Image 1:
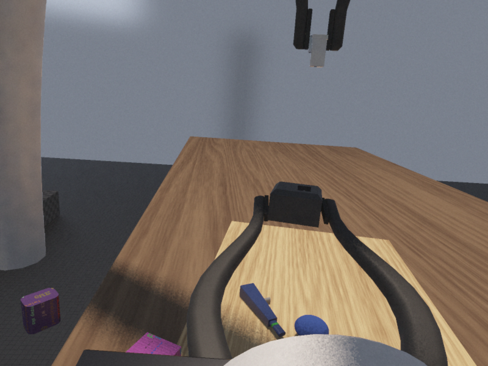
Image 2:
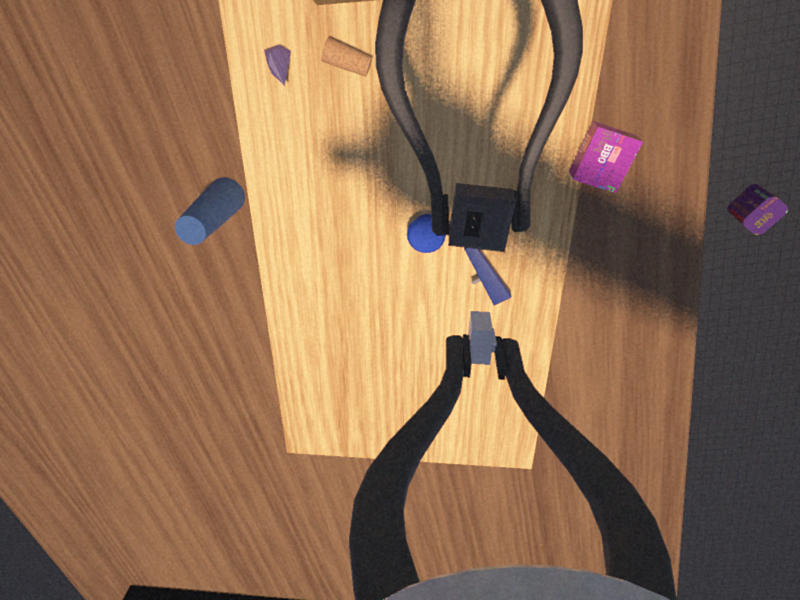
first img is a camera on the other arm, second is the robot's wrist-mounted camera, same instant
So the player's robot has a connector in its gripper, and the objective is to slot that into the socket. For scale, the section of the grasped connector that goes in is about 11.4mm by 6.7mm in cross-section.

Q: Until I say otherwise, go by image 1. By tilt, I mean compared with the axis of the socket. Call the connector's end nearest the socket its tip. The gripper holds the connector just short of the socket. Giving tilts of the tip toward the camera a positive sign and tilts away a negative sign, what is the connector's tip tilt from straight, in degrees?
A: -5.5°
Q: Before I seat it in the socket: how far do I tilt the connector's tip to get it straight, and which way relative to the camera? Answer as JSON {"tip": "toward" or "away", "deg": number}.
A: {"tip": "toward", "deg": 5.5}
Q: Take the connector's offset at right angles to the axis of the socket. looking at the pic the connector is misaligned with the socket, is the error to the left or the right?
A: to the left
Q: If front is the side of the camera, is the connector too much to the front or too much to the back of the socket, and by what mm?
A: Too much to the back, 8.9 mm.
